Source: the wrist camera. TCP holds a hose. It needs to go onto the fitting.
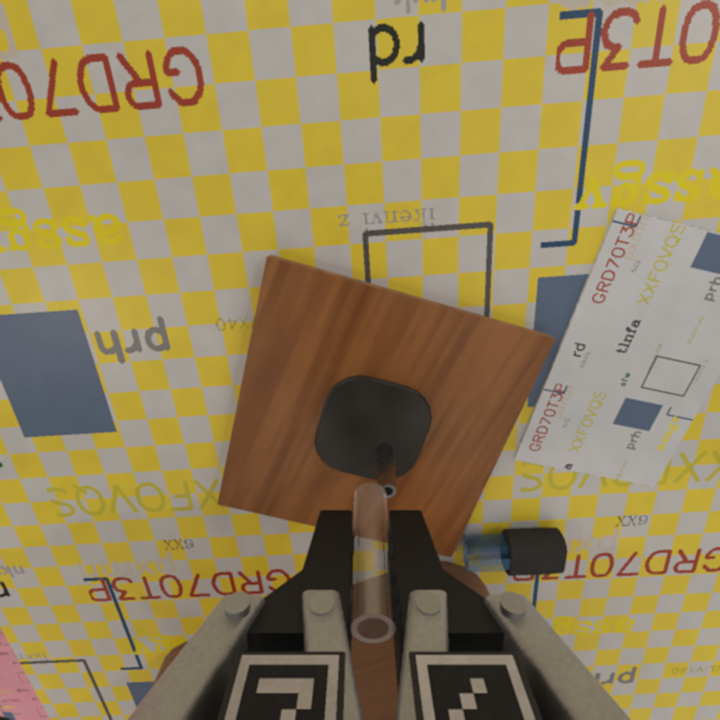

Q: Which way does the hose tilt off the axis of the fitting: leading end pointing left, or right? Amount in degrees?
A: 0°

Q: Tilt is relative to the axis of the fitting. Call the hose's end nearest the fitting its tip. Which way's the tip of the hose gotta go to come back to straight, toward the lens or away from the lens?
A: Away

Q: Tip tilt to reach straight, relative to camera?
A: 3° away from the camera.
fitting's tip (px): (388, 491)
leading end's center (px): (370, 494)
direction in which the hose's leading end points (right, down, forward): [0.01, -0.39, 0.92]
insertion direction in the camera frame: [0.00, -0.35, 0.94]
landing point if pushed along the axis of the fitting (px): (370, 491)
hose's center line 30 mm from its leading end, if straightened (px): (372, 585)
